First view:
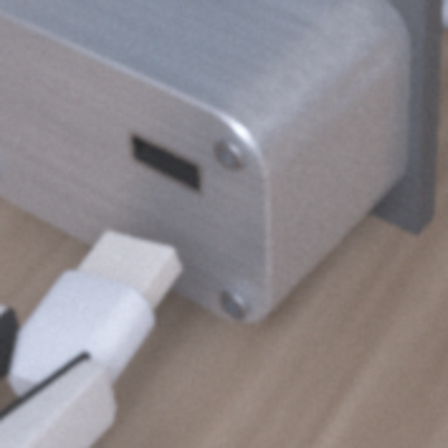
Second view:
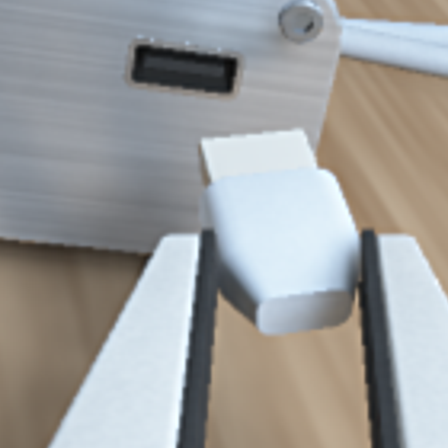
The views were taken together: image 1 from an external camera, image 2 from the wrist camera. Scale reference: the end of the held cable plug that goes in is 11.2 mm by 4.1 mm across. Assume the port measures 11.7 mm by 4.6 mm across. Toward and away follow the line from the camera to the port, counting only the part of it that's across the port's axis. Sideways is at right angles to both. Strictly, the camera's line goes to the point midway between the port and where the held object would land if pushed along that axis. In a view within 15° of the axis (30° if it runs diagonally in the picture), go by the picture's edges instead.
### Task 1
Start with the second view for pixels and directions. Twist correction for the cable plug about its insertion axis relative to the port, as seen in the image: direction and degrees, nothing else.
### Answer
clockwise 12°
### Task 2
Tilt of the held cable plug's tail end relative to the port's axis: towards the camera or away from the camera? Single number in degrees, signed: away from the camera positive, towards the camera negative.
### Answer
9
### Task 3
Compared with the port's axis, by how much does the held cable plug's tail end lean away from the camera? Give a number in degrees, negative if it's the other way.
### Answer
9
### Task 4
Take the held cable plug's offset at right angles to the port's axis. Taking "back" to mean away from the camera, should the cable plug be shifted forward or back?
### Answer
forward
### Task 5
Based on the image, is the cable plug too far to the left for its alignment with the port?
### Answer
No
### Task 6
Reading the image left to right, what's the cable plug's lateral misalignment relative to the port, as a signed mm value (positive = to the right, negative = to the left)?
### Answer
+5.4 mm
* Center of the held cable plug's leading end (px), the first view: (144, 249)
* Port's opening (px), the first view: (165, 162)
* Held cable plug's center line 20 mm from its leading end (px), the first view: (64, 359)
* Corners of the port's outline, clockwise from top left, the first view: (131, 133), (199, 166), (200, 192), (133, 158)
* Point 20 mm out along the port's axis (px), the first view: (74, 243)
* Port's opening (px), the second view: (184, 69)
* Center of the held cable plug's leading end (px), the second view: (251, 149)
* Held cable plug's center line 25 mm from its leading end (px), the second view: (302, 305)
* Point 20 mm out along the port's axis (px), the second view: (197, 150)
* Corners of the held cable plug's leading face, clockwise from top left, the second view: (198, 138), (303, 127), (302, 159), (199, 170)
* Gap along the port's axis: 13.6 mm
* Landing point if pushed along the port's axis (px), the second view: (238, 95)
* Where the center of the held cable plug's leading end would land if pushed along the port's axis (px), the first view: (204, 193)
